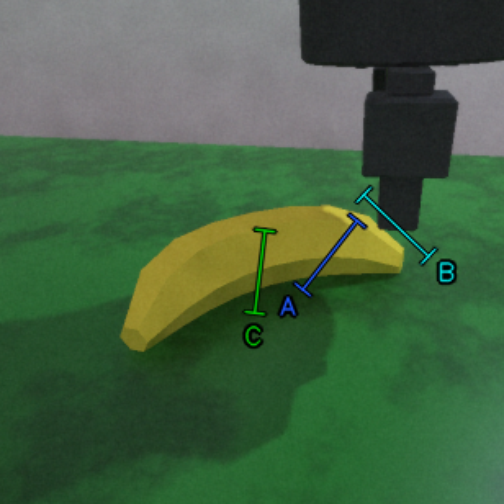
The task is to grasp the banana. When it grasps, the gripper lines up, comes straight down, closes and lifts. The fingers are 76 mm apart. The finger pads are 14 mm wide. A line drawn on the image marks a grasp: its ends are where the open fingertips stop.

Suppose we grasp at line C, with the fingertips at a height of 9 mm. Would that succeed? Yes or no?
Yes
